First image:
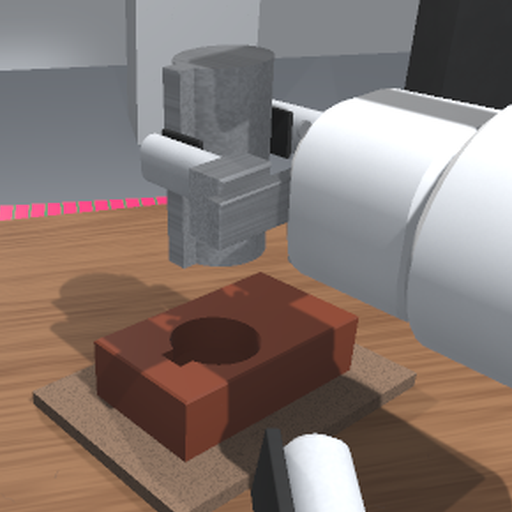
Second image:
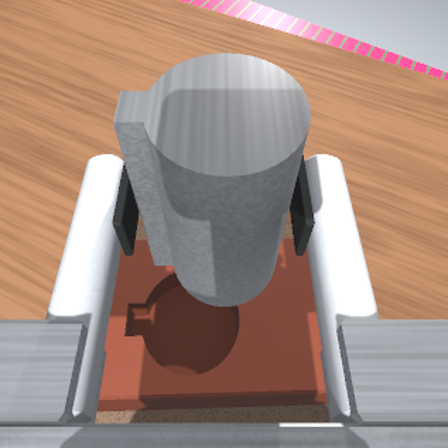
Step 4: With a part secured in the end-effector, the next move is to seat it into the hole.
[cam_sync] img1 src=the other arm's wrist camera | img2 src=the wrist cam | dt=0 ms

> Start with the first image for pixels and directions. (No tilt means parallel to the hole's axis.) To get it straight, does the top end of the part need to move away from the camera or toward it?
Away

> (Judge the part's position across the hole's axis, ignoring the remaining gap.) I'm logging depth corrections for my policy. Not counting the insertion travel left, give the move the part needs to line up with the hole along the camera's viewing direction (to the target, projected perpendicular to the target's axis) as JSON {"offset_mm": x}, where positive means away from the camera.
{"offset_mm": -15}

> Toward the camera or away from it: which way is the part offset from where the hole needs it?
Away

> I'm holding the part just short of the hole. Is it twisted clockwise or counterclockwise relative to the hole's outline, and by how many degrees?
Clockwise, 1.9 degrees.

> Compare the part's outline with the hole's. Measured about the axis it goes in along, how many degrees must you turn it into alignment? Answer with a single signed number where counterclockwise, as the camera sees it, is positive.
+1.9 degrees

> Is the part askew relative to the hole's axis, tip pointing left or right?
Right

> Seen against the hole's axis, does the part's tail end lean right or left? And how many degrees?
2.0 deg left
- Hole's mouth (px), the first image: x=215, y=339
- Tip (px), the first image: x=221, y=246
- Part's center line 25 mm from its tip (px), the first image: x=221, y=186
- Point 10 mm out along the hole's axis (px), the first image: x=216, y=318
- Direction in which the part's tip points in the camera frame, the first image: [0.07, 0.83, 0.56]
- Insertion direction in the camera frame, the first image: [0.03, 0.84, 0.54]
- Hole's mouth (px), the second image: x=190, y=318
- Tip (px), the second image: x=224, y=252
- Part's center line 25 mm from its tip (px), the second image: x=224, y=215
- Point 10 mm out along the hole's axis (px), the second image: x=190, y=309
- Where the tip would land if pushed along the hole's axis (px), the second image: x=219, y=288
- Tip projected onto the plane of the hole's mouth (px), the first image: x=217, y=320
